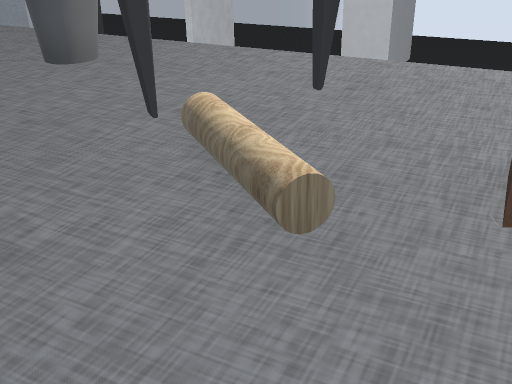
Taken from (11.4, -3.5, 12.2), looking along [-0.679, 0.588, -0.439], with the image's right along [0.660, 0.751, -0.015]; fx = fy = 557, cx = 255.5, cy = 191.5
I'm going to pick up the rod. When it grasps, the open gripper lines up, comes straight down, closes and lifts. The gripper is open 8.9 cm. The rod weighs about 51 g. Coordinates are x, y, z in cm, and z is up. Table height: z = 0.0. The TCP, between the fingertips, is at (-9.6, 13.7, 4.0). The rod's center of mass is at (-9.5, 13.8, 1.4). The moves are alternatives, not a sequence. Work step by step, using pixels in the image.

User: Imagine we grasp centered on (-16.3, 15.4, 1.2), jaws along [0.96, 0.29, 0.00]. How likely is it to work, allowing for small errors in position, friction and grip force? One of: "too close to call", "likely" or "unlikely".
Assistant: Open fingertips: (141, 107) and (254, 129)
Their height above the table: 1.2 cm
Way in: clear.
The fingers overlap it by 1.6 cm from their tips.
They only catch its edge, so the first finger pushes it aside.
Answer: unlikely

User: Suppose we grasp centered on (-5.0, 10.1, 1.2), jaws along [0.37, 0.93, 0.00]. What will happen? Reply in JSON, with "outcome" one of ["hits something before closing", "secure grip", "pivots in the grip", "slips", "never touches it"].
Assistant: Open fingertips: (143, 223) and (339, 188)
Their height above the table: 1.2 cm
Way in: clear.
The fingers overlap it by 1.6 cm from their tips.
Width at the pads: 2.7 cm
Once gripped, the pads press on it head-on.
Weight: about 51 g
Center of mass: (244, 150), 5.5 cm horizontally from the middle of where it's gripped
The pads can hold that.
Answer: {"outcome": "secure grip"}

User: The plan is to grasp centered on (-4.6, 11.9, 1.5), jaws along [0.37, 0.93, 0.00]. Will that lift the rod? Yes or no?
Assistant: Open fingertips: (184, 206) and (372, 174)
Their height above the table: 1.5 cm
Way in: clear.
The fingers overlap it by 1.3 cm from their tips.
Width at the pads: 2.7 cm
Once gripped, the pads press on it about 5° from head-on.
Weight: about 51 g
Center of mass: (244, 150), 5.2 cm horizontally from the middle of where it's gripped
The pads can hold that.
Answer: Yes
